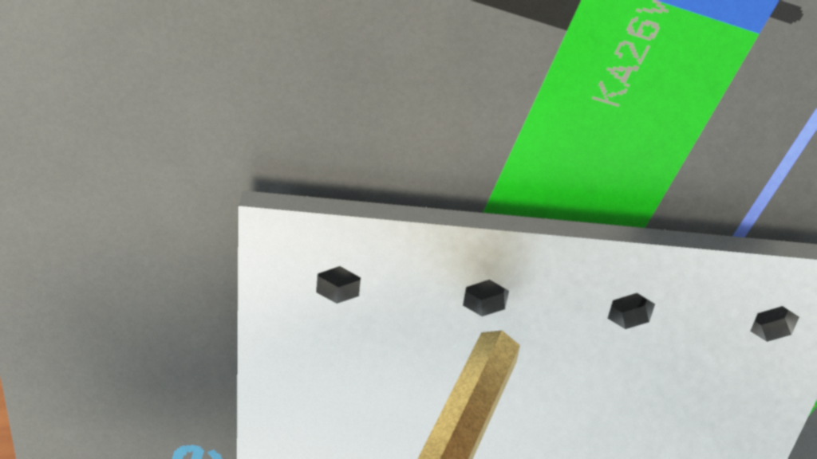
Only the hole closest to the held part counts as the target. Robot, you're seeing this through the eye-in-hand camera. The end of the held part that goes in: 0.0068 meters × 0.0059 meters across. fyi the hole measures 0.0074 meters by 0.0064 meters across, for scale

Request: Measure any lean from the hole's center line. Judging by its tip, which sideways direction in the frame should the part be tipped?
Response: Left
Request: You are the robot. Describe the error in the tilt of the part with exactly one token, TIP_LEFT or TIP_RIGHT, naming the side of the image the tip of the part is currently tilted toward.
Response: TIP_RIGHT
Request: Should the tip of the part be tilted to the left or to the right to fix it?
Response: The tip should be tilted to the left.
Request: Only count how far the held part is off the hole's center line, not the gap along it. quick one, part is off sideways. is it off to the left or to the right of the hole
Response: to the right
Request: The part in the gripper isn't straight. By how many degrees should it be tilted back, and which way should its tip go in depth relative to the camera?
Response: 2°, tip toward the camera
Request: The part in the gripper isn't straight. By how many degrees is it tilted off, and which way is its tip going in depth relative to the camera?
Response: 2°, tip away from the camera
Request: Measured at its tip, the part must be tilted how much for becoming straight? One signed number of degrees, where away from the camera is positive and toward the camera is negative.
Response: -2°
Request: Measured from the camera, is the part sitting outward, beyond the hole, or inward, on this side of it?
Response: Outward
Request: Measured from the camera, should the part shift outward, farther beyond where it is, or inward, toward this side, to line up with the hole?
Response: Inward
